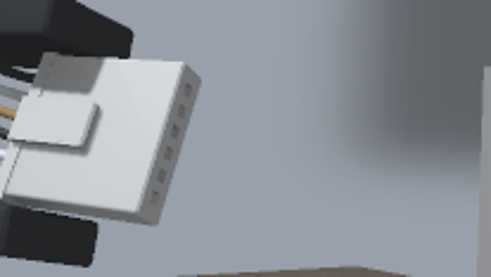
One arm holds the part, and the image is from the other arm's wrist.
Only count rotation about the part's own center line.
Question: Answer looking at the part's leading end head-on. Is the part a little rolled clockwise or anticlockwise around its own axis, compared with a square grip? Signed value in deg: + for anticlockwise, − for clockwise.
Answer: -12
